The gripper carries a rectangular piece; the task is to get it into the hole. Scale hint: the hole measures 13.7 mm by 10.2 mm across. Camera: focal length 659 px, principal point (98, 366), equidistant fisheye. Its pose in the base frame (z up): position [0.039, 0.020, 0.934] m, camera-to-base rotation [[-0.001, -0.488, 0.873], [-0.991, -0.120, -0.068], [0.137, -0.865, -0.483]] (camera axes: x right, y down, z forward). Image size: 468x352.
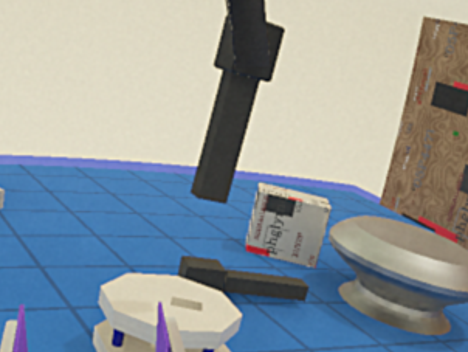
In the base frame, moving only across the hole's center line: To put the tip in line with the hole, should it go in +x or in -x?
-x

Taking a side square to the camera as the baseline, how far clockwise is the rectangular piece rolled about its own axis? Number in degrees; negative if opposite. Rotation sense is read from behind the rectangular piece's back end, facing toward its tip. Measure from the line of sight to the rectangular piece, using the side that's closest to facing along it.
-25.8

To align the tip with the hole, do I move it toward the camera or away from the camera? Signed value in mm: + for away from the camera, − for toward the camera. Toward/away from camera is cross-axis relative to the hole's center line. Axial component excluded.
-2.4

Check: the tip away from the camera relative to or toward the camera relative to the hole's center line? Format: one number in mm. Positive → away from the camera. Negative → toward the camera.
2.4

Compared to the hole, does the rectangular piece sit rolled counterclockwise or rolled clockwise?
counterclockwise

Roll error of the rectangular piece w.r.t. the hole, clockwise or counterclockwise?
counterclockwise

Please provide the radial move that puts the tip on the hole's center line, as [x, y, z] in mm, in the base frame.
[-2.4, 0.4, 0.0]

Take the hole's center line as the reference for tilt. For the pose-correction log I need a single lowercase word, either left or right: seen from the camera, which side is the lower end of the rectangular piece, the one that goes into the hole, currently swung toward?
left

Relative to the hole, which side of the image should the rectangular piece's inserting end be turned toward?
Right

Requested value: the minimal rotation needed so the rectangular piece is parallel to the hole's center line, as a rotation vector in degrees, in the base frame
[-4, -2, 0]

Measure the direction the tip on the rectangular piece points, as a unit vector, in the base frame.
[-0.03, 0.08, -1.00]

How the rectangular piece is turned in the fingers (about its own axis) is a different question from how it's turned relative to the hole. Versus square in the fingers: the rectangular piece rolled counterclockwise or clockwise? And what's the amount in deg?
counterclockwise, 22.9°

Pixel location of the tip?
(208, 198)

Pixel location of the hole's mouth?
(186, 303)

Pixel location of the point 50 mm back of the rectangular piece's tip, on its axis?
(239, 81)

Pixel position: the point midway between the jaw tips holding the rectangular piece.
(250, 65)

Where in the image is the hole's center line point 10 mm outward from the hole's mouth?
(191, 282)

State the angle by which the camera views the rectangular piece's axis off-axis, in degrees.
79.9°

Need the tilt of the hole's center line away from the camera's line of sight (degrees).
67.9°

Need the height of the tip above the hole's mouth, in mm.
47.0 mm

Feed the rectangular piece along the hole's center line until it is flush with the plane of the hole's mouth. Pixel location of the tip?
(186, 301)

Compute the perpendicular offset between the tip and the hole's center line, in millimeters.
2.4 mm
